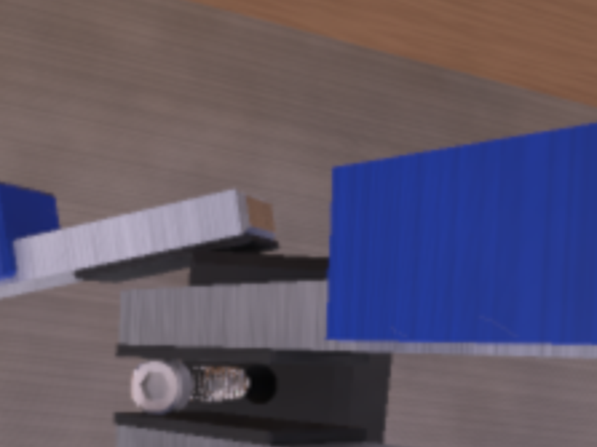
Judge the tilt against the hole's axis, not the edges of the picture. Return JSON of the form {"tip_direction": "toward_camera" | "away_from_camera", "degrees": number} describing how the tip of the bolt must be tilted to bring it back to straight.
{"tip_direction": "toward_camera", "degrees": 6}
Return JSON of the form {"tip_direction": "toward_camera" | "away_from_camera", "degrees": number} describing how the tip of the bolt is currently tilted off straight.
{"tip_direction": "away_from_camera", "degrees": 6}
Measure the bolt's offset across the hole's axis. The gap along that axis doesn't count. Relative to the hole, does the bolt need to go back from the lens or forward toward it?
Forward toward the lens, 4 mm.
